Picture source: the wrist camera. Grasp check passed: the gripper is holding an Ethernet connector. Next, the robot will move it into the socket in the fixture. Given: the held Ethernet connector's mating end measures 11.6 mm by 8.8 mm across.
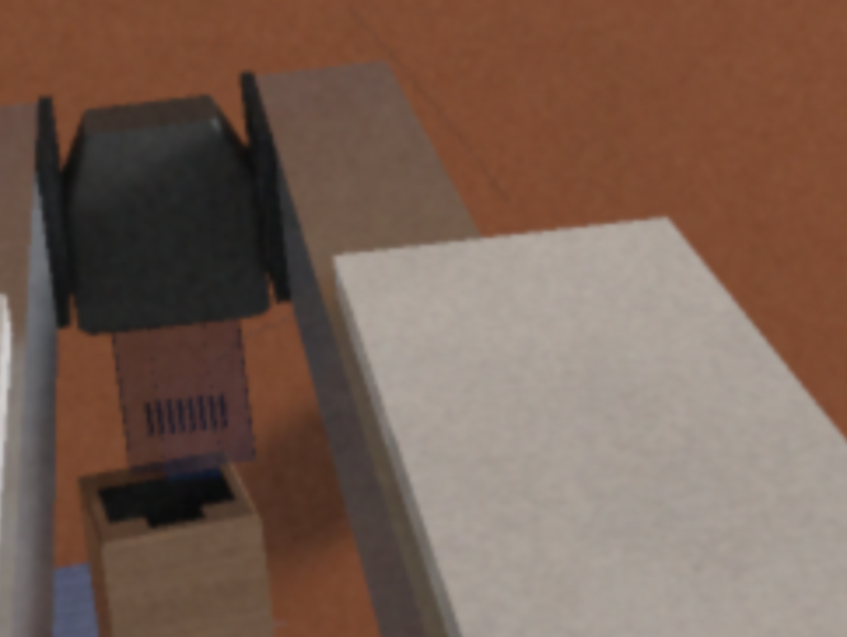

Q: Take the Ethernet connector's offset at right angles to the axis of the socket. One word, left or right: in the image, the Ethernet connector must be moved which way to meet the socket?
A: left
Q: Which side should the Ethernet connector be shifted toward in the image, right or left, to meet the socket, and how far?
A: Left, 2.8 mm
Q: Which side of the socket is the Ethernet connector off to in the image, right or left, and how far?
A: Right, 2.8 mm
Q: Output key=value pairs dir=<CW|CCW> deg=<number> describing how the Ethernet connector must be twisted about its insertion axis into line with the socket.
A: dir=CCW deg=8.8
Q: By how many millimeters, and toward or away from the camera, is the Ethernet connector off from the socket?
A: 3.2 mm away from the camera.
